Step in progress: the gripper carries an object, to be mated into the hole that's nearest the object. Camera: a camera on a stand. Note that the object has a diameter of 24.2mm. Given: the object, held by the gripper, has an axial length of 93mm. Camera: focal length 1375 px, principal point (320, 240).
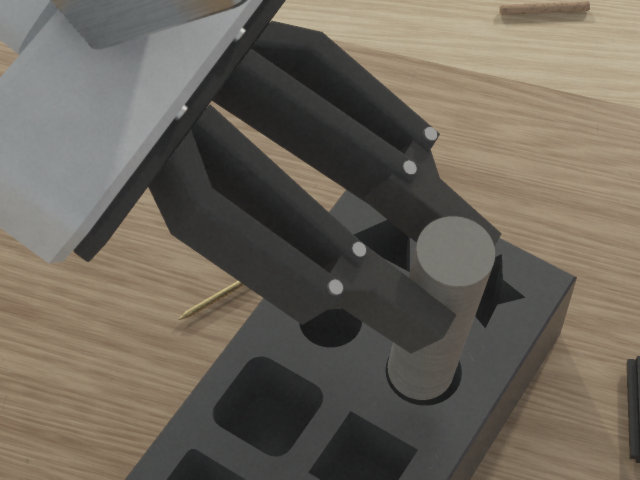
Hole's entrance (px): (423, 371)
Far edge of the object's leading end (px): (424, 339)
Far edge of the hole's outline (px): (427, 337)
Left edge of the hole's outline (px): (385, 366)
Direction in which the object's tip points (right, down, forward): [-0.05, 0.47, 0.88]
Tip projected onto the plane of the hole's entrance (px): (416, 402)
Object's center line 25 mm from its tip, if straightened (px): (424, 335)
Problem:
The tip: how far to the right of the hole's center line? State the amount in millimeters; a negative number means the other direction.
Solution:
-1
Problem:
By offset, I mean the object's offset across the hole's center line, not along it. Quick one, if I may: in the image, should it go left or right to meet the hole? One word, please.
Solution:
right
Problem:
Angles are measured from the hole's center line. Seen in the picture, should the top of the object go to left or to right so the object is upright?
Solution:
left
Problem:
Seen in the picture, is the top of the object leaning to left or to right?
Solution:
right
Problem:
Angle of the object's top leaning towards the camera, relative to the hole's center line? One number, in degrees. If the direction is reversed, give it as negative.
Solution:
4
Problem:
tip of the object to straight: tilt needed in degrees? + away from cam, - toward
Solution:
-4°
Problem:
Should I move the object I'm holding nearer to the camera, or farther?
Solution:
I should move it farther.
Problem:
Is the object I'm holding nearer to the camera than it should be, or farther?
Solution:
It's nearer than it should be.
